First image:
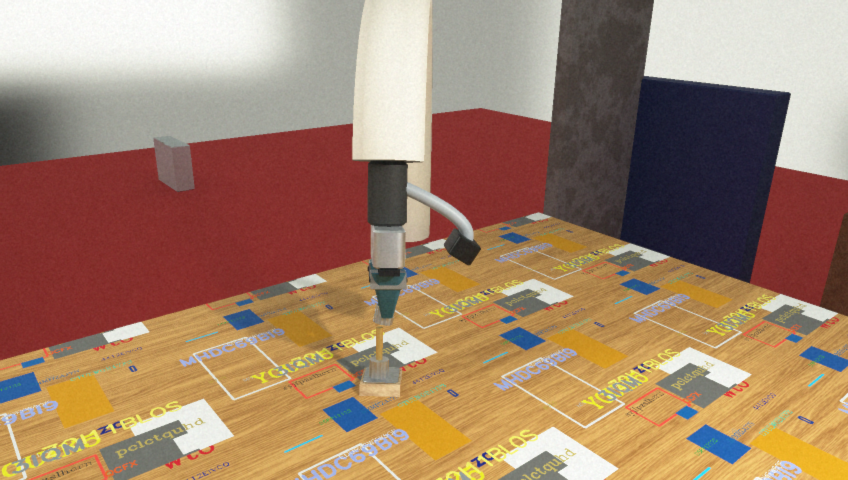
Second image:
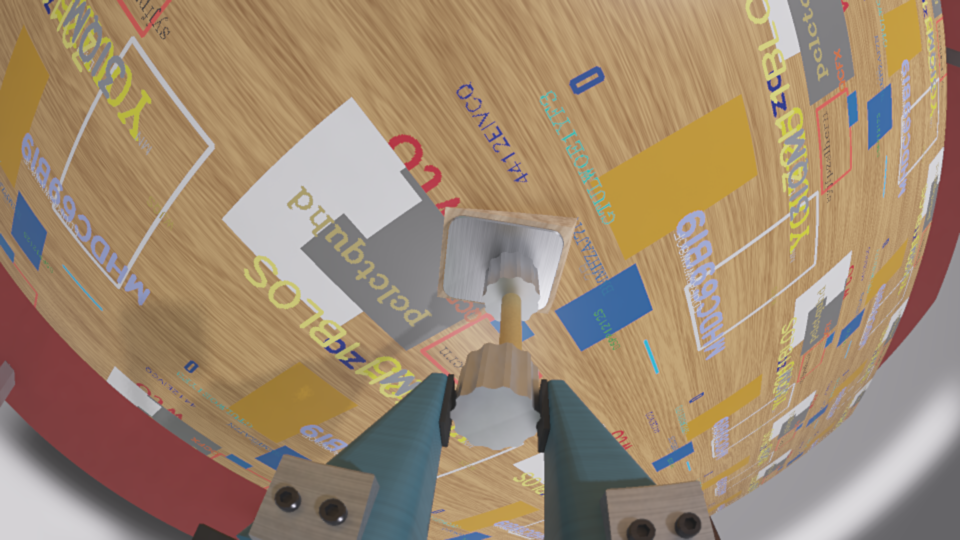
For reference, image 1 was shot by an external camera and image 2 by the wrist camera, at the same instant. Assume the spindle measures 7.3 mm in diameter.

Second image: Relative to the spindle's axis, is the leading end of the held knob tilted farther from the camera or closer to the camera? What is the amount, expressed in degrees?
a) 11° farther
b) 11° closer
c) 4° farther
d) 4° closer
a
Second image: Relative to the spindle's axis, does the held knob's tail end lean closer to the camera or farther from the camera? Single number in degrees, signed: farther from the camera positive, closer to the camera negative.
-11
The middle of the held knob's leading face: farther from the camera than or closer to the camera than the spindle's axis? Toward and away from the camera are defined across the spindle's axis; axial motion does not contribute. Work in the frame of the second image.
closer
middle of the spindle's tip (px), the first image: (379,327)
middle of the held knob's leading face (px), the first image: (382,322)
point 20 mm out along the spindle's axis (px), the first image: (379,309)
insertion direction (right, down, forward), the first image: [-0.02, 0.99, 0.16]
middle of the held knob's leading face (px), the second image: (499,374)
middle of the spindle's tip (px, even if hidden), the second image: (509,372)
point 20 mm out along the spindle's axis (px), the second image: (507,428)
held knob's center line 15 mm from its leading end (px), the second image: (495,410)
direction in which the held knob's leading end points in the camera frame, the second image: [0.11, -0.35, 0.93]
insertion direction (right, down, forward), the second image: [0.08, -0.52, 0.85]
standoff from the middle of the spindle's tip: 4.2 mm
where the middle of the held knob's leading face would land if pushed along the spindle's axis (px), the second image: (500,363)
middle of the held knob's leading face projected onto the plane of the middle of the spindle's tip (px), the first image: (382,326)
